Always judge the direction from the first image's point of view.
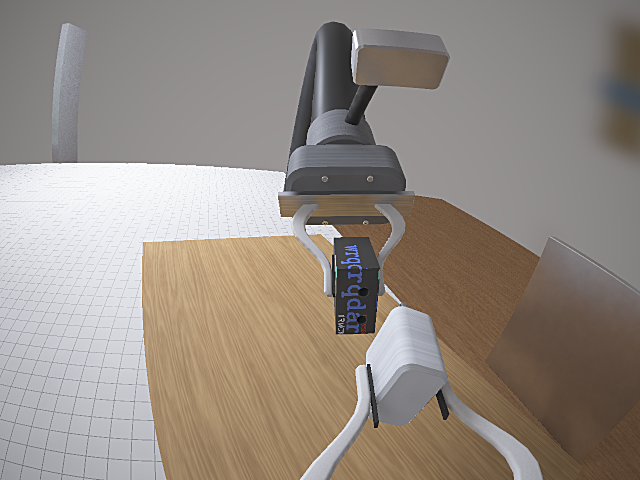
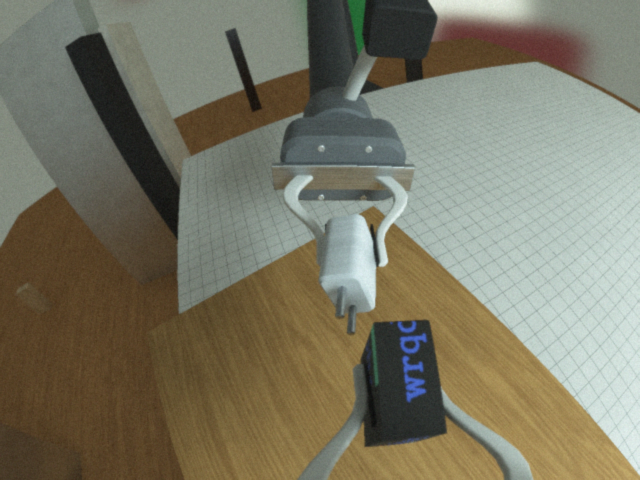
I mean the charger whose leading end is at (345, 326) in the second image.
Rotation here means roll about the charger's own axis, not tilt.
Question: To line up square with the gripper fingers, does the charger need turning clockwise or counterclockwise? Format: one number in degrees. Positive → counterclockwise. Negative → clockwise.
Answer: 20.6
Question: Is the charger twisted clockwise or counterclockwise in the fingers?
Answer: Clockwise
